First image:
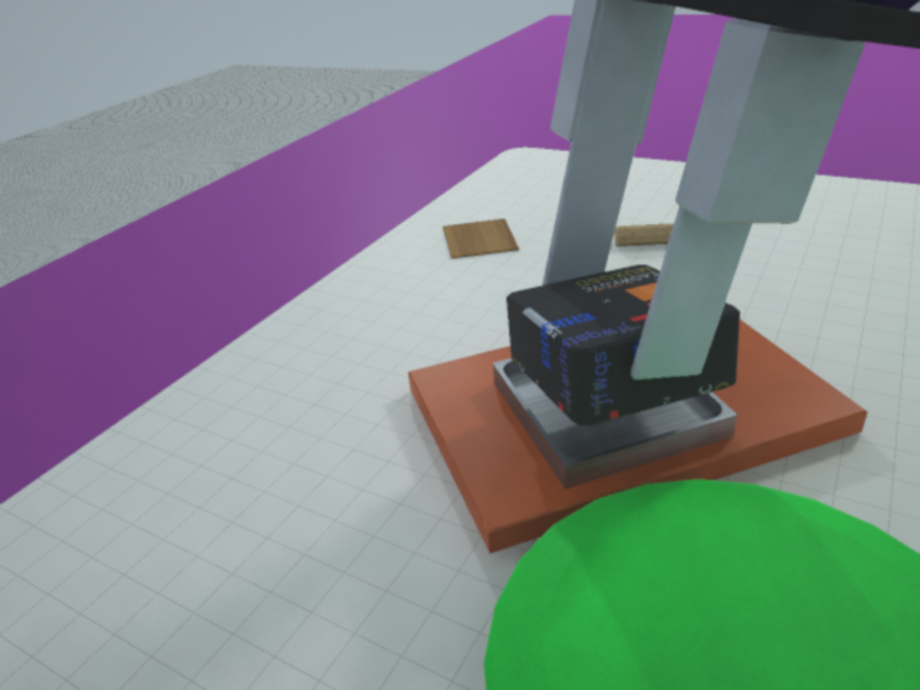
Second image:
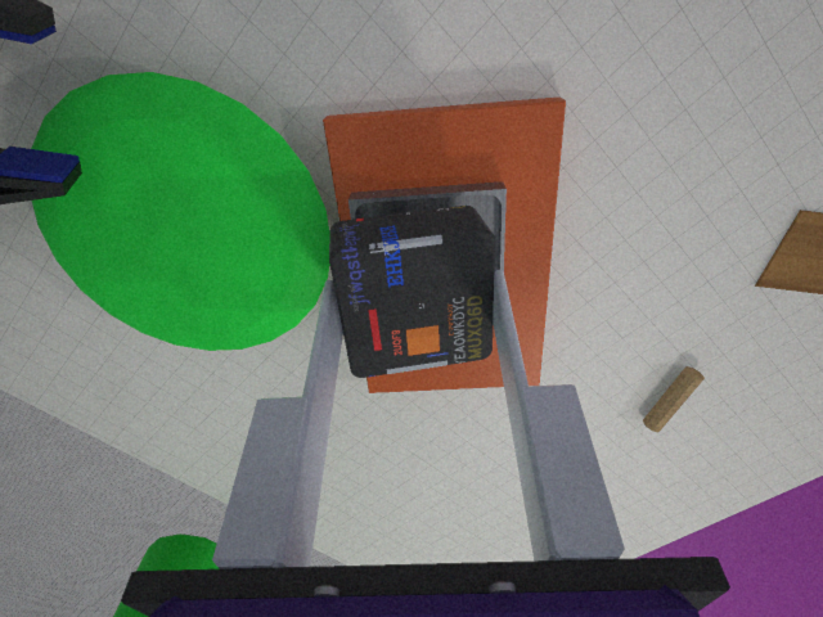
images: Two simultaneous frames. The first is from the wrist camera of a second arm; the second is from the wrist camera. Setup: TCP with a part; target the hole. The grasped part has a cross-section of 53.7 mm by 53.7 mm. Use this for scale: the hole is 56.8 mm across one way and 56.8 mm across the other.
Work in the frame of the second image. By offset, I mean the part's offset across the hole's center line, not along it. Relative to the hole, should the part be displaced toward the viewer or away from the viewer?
Away from the viewer
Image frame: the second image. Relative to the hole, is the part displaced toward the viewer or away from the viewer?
Toward the viewer
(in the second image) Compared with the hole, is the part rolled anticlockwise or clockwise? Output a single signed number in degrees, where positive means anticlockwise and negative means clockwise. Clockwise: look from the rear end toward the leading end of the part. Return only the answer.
0
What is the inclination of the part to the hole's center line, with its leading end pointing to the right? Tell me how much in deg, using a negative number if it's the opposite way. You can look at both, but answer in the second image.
-9
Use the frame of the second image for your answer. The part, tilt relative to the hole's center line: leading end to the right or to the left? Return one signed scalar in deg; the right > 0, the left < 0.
-9
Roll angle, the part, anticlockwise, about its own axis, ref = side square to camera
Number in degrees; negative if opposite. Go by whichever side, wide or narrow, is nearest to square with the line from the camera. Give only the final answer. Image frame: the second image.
-9
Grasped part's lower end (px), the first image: (616, 371)
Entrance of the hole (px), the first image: (606, 387)
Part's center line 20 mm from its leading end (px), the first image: (615, 313)
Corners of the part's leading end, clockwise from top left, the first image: (511, 358), (644, 326), (737, 385), (580, 428)
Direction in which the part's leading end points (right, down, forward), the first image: [0.11, 0.91, 0.41]
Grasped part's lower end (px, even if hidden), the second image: (409, 277)
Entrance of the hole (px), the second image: (430, 265)
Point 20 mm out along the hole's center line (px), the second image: (431, 289)
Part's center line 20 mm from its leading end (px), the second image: (416, 304)
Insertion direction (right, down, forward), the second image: [0.02, -0.53, 0.85]
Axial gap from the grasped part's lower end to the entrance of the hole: 13 mm
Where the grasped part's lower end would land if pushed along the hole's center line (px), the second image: (409, 263)
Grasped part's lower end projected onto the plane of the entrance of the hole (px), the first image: (614, 402)
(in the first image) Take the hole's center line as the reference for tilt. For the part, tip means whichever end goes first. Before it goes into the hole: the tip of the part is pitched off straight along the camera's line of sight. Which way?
Toward the lens
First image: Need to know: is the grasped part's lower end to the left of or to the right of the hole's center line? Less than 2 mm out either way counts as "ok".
Right
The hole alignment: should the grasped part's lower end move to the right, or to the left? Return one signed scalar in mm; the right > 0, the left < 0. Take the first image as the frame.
-3
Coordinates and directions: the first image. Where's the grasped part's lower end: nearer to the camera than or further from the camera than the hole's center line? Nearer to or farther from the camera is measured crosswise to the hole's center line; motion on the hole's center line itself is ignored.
Nearer
